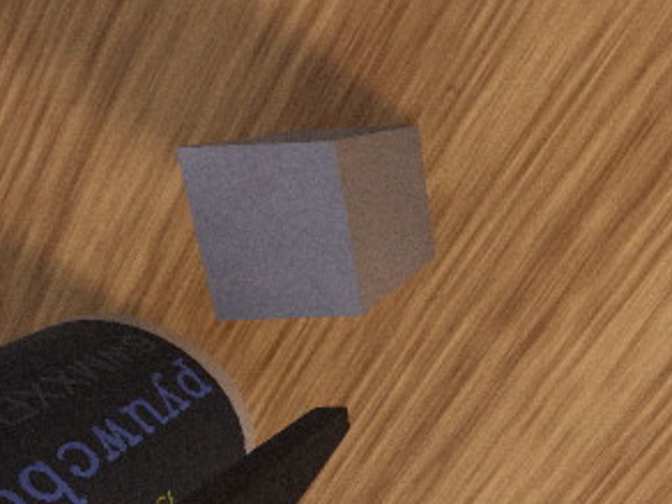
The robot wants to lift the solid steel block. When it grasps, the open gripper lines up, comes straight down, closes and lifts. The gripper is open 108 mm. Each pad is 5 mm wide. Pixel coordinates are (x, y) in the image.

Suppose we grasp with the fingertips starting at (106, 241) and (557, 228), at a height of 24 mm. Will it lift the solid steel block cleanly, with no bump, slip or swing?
Yes
